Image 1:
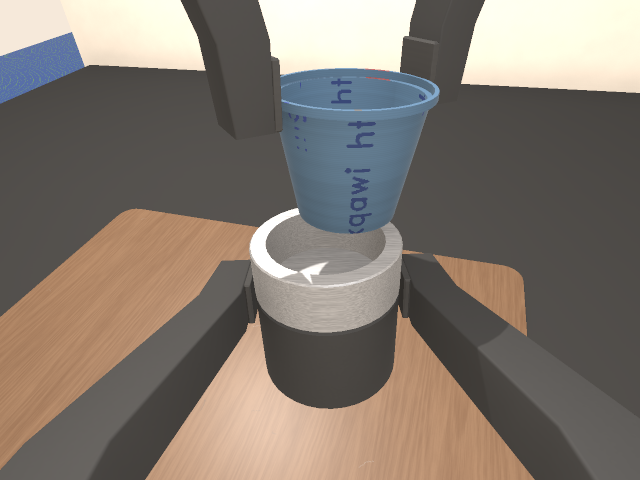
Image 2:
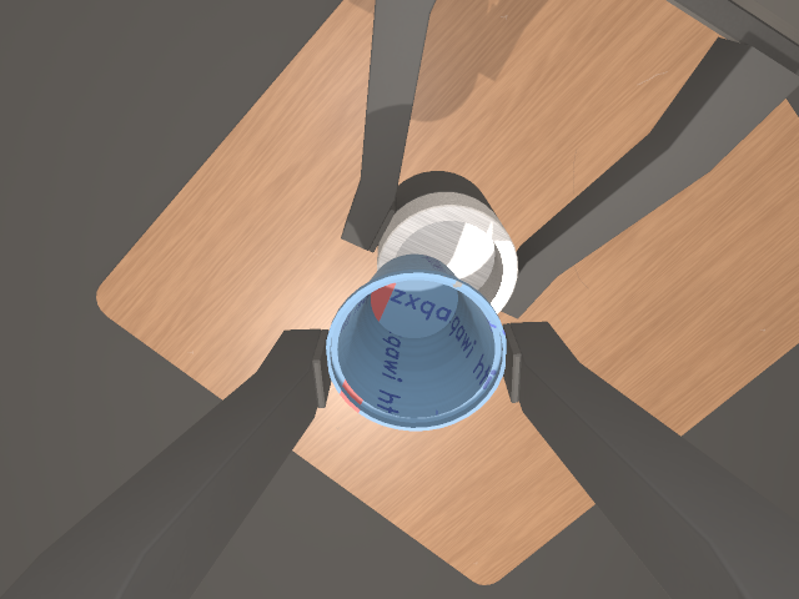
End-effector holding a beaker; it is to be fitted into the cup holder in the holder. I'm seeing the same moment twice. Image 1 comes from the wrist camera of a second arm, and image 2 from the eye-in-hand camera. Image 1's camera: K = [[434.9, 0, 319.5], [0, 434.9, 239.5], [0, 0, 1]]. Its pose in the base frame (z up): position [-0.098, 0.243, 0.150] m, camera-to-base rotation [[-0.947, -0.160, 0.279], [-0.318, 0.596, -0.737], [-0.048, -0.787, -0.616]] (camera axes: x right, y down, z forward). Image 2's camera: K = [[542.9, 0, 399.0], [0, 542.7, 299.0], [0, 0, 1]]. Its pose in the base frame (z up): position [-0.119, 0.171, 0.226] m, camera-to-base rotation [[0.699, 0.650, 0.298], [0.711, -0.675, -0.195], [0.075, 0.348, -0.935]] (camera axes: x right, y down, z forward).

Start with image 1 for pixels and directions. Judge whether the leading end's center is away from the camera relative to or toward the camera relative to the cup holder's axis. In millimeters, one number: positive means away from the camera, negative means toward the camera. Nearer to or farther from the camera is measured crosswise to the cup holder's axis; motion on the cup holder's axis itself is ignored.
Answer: 9.7

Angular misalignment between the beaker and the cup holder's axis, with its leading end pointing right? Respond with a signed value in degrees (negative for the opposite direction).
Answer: -2

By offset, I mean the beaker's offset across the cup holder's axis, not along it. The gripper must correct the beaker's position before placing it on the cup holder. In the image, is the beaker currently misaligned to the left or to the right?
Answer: To the right

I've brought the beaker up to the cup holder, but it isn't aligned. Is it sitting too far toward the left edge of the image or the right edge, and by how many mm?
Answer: The right edge, 5.9 mm

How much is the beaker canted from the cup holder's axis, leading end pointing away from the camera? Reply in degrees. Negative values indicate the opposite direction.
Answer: 0
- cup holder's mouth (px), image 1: (325, 238)
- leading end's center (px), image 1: (346, 208)
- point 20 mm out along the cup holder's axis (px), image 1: (322, 170)
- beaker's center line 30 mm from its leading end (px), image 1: (350, 101)
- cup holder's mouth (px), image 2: (447, 274)
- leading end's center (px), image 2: (414, 298)
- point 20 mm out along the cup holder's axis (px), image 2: (455, 304)
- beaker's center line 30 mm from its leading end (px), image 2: (415, 349)
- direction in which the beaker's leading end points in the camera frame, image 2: [0.01, -0.41, 0.91]
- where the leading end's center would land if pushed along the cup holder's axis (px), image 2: (413, 292)
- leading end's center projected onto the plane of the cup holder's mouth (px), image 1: (346, 220)

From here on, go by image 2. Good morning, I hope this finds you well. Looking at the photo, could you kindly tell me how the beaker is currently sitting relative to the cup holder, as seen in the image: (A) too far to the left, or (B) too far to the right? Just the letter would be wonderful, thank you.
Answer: A

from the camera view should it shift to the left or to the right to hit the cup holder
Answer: to the right
